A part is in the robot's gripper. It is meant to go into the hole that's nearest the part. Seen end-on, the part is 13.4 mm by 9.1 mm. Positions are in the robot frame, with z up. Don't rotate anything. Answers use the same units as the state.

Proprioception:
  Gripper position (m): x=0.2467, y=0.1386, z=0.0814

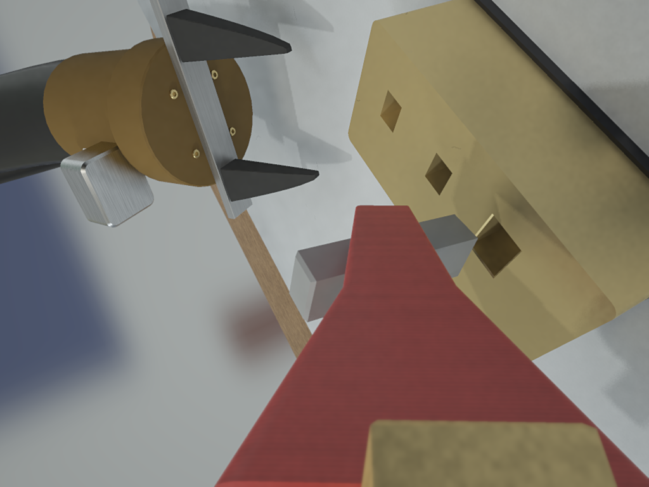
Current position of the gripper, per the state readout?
x=0.2467, y=0.1386, z=0.0814

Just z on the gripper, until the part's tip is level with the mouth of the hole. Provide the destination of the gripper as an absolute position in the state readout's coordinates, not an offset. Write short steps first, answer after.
Now at x=0.2467, y=0.1386, z=0.0814
Move by x=0.0000, y=0.0000, z=-0.0085
x: 0.2467 + 0.0000 = 0.2467
y: 0.1386 + 0.0000 = 0.1386
z: 0.0814 - 0.0085 = 0.0729
Answer: x=0.2467, y=0.1386, z=0.0729
